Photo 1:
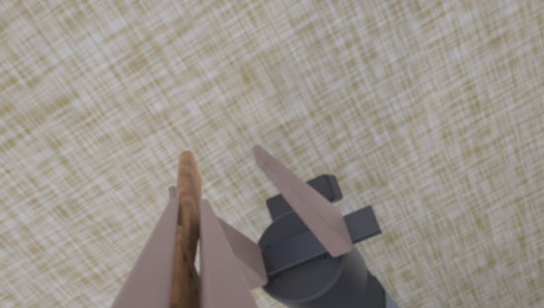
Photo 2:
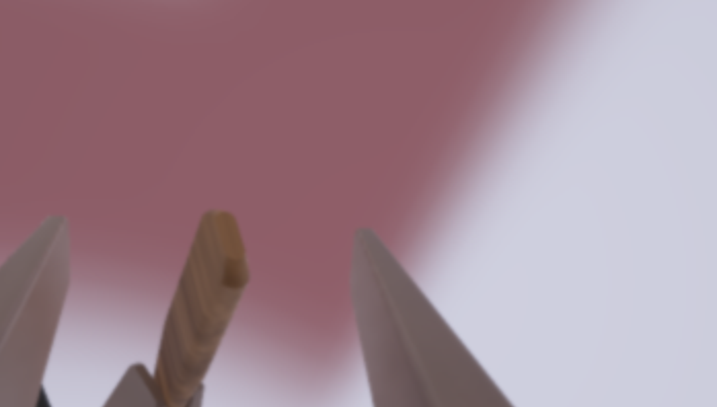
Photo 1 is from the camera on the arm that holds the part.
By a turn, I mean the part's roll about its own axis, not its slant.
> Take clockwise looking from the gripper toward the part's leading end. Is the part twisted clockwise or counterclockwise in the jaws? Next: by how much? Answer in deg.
Counterclockwise, 18°
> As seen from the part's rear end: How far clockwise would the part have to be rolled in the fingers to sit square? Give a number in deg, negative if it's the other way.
18
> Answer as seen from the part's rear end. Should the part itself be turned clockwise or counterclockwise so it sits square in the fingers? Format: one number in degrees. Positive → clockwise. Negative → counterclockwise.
18
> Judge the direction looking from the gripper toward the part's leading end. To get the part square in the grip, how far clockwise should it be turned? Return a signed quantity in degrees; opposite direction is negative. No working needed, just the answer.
18
